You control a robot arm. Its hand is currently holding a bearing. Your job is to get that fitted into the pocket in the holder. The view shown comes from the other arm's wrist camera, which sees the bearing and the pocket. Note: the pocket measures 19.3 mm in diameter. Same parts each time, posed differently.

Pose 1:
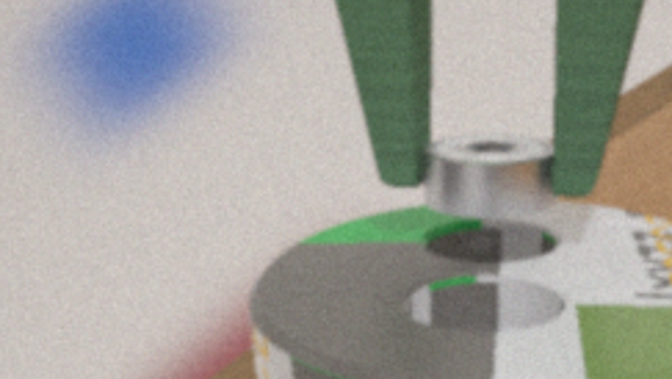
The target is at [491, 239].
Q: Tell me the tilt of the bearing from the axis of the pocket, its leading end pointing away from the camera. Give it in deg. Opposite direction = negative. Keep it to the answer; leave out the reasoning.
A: 0.0
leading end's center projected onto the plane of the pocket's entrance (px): [491, 239]

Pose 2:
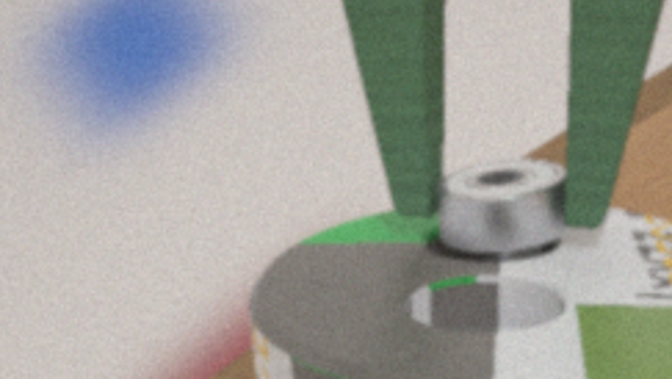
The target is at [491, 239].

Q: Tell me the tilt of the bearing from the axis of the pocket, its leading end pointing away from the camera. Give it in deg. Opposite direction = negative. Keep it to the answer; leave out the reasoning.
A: 2.5
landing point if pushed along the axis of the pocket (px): [506, 236]

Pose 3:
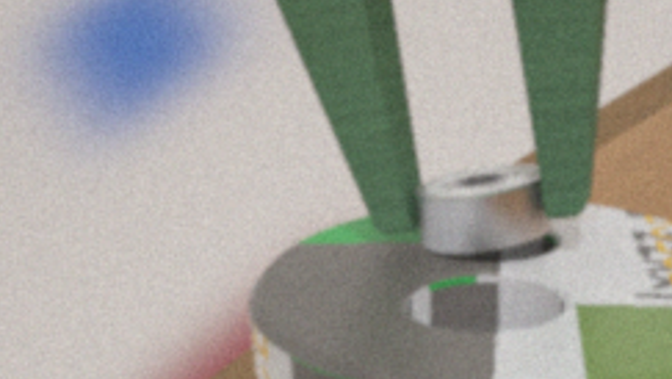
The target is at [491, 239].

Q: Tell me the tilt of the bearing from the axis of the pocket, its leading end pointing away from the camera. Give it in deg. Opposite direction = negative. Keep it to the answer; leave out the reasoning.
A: -2.1
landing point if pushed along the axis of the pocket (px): [488, 242]

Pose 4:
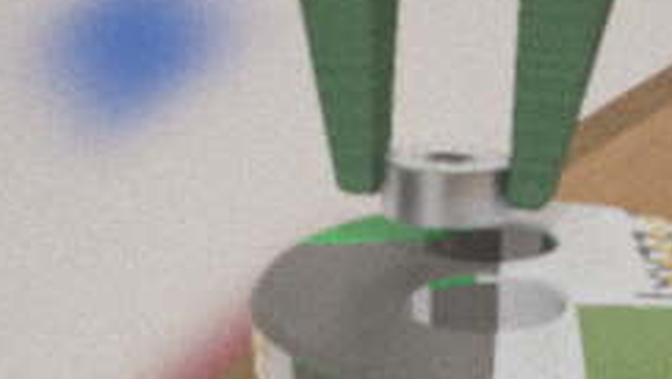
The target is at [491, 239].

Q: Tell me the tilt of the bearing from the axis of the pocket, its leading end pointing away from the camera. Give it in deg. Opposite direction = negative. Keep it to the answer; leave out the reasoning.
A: -1.7
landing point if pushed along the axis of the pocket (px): [447, 241]

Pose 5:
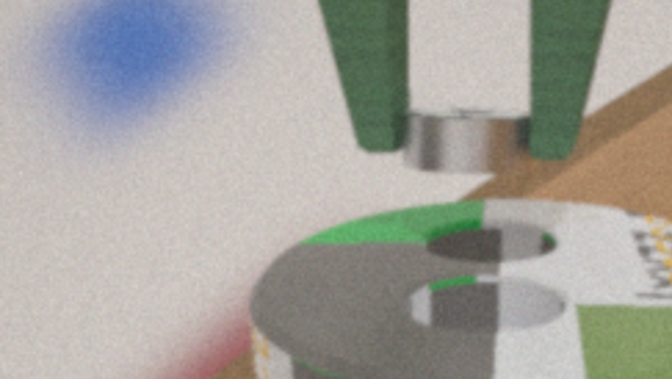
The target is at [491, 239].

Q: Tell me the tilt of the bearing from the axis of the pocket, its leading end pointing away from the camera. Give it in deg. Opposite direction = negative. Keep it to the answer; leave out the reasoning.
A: -5.9
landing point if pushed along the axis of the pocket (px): [469, 237]

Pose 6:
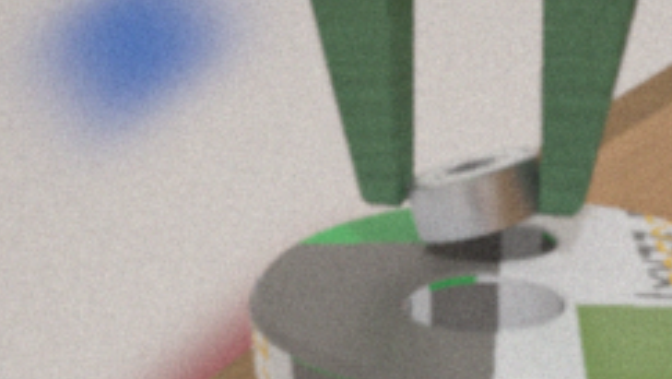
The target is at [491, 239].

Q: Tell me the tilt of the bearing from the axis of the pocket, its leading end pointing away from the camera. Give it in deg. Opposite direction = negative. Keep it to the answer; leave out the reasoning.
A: -4.0
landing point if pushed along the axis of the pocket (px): [485, 246]

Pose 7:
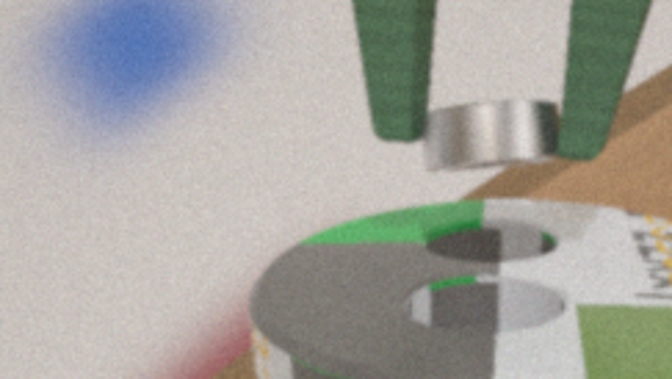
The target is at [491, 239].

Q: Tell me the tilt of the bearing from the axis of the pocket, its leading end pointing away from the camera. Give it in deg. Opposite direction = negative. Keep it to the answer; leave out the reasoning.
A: -16.9
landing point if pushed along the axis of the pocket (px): [494, 246]

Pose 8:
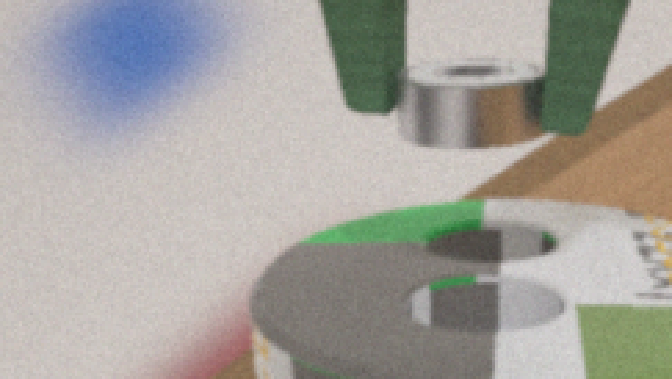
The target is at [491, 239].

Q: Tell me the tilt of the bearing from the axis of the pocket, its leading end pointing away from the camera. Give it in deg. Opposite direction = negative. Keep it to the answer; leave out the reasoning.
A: 2.8
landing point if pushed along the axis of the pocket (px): [473, 267]
